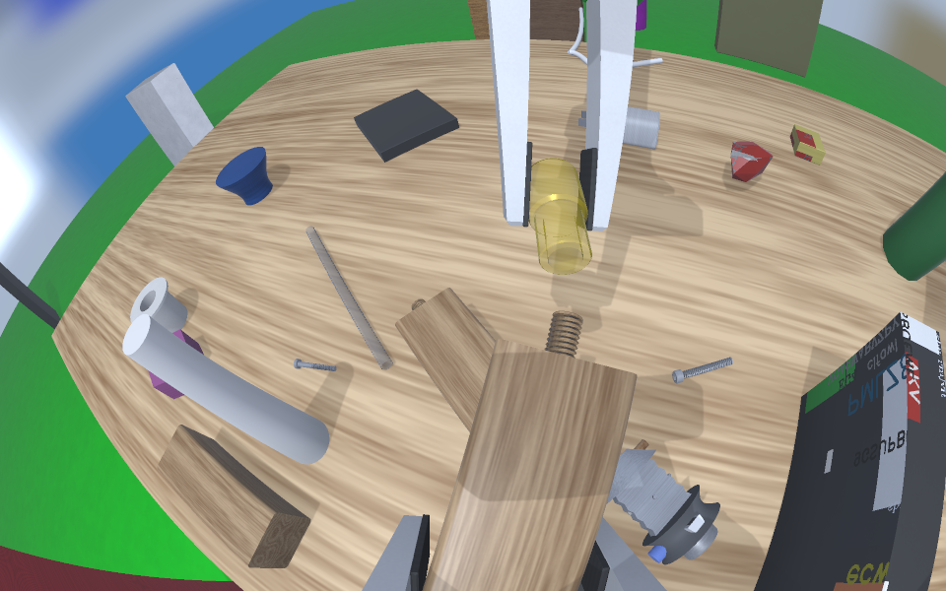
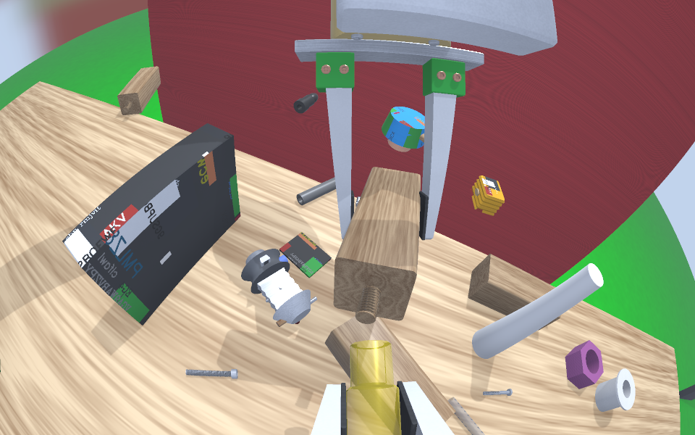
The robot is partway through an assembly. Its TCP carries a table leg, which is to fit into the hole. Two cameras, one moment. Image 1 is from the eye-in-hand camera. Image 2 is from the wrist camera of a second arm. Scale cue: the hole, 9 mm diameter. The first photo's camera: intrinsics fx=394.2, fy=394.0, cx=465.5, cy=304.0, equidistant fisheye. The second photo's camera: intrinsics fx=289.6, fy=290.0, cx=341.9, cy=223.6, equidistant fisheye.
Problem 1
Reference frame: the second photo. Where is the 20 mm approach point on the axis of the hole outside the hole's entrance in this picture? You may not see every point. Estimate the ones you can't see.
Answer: [367, 290]
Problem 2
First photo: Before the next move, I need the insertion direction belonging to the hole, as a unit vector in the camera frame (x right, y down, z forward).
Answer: [0.03, -0.84, 0.55]
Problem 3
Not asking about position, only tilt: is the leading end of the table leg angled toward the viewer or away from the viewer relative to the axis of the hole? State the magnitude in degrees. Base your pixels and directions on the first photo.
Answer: toward, 11 degrees
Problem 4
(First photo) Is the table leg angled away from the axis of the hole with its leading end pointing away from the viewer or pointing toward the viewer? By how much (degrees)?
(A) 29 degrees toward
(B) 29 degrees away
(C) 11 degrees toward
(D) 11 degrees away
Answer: C
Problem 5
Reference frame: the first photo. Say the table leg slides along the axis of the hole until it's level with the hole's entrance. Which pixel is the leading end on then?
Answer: [562, 277]
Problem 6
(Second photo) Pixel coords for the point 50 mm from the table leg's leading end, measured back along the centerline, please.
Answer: [384, 236]
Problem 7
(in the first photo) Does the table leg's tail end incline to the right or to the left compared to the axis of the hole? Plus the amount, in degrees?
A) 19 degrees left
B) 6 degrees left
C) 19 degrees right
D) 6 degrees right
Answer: A
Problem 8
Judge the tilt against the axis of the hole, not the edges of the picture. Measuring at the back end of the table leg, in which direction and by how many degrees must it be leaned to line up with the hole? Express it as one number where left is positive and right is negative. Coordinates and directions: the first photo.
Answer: -19°
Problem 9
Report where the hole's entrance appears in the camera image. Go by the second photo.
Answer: [370, 344]
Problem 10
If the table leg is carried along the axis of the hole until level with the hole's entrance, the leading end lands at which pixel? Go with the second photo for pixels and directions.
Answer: [366, 350]
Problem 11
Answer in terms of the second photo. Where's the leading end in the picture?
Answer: [365, 318]
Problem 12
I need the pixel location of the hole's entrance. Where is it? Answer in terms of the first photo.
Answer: [565, 259]
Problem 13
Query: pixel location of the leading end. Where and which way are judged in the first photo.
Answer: [568, 316]
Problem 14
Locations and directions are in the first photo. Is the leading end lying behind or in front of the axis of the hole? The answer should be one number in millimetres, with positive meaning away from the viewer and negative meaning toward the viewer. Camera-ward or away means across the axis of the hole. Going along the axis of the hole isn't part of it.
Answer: +7.2
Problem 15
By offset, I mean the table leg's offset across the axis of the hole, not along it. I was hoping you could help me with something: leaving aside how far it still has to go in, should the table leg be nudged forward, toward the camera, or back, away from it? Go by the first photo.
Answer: forward
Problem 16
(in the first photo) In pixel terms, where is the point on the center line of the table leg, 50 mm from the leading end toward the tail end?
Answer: [515, 518]
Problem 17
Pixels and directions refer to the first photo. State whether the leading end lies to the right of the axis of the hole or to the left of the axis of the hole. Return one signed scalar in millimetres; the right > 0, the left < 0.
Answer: -1.5
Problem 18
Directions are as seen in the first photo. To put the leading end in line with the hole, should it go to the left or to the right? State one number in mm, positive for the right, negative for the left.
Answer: +1.5
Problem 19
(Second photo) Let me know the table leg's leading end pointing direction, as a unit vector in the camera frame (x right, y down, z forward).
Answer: [-0.24, 0.56, -0.79]
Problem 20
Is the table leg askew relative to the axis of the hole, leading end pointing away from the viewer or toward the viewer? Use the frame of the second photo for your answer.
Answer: toward
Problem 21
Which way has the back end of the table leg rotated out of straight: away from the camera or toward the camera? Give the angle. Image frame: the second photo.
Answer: Away from the camera, 17°
